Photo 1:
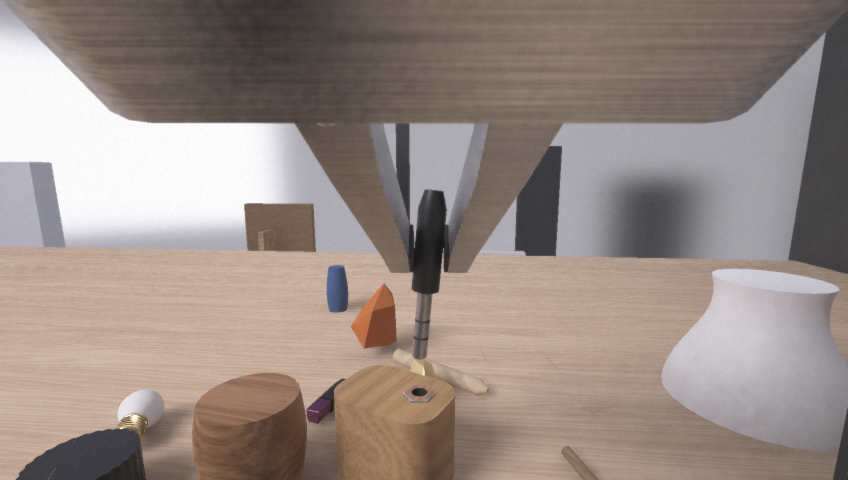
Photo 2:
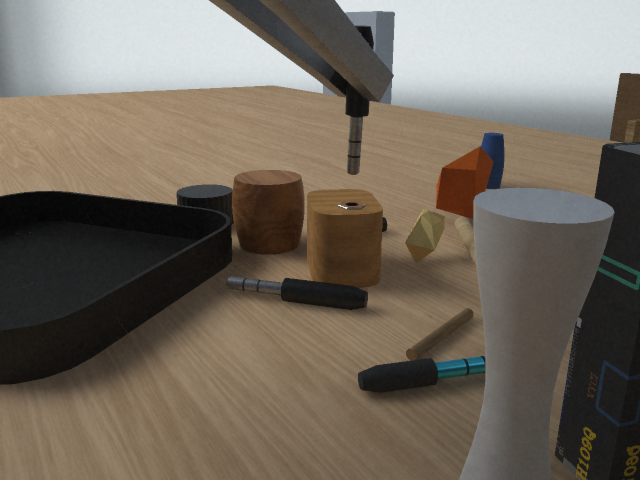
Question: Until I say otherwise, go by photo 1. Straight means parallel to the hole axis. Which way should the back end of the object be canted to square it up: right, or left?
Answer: It should be canted left.
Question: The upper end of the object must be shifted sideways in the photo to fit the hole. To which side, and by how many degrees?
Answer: Left, 5°
